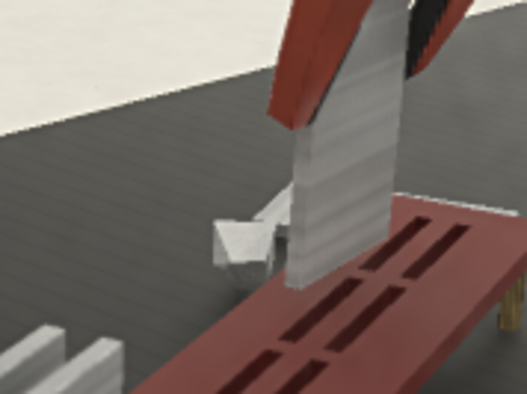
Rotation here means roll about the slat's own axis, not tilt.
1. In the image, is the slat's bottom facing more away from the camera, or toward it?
Away
